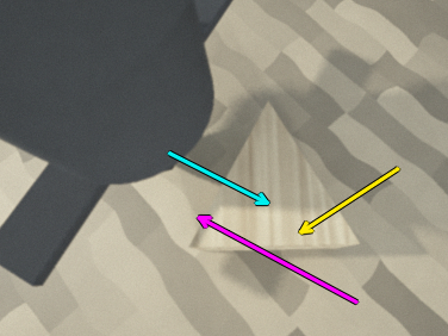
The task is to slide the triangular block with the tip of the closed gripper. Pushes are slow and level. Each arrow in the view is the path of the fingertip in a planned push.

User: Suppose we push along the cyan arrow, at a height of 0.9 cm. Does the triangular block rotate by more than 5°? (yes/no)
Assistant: no

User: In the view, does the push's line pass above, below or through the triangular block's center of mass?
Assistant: Through it

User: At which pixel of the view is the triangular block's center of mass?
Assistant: (270, 200)

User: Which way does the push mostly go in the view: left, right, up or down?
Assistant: right
